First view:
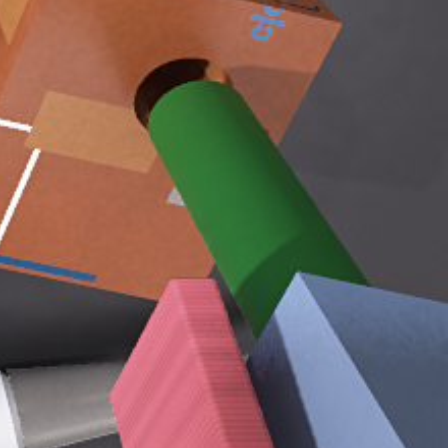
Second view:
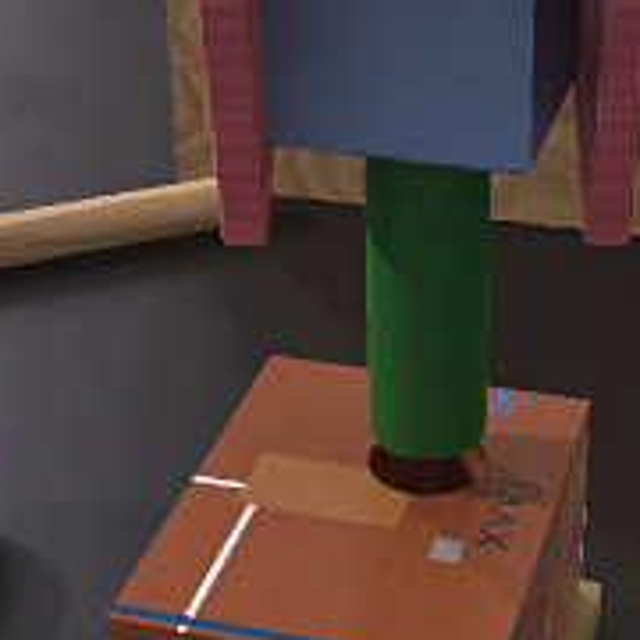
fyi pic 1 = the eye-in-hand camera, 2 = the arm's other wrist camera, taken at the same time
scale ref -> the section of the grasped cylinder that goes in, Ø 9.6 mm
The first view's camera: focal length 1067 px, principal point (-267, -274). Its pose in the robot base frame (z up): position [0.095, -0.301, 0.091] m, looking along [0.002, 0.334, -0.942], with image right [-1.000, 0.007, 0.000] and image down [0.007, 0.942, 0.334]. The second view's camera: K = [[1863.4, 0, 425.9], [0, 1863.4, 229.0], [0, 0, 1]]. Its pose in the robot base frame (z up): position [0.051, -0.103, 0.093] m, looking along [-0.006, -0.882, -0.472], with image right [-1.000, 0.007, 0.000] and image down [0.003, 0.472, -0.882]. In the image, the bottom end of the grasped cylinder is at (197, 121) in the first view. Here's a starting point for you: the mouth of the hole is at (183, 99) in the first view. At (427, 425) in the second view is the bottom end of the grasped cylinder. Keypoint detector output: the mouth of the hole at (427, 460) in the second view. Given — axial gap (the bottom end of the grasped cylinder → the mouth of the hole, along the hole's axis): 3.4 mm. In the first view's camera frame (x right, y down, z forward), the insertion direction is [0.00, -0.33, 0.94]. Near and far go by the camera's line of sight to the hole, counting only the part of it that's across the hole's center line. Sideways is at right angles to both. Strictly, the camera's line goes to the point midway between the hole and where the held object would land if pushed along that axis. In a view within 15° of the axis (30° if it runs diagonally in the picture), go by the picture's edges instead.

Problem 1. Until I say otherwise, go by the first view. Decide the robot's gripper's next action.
It's lined up and straight, so slide it straight in.
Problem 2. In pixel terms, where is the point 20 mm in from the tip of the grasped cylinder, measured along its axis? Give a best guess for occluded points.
(301, 294)
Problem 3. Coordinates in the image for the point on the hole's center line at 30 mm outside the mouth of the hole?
(346, 370)
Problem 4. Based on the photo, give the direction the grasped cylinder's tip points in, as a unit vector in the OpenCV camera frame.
[0.00, -0.34, 0.94]
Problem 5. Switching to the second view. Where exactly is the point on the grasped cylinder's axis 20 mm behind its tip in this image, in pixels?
(427, 209)
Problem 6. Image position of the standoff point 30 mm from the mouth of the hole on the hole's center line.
(427, 132)
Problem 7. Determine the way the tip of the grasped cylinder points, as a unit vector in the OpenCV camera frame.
[0.00, 0.88, 0.47]
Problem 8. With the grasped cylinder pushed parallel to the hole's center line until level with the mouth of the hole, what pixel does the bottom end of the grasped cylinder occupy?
(427, 459)
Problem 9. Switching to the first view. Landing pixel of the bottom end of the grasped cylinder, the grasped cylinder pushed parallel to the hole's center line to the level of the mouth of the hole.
(184, 98)
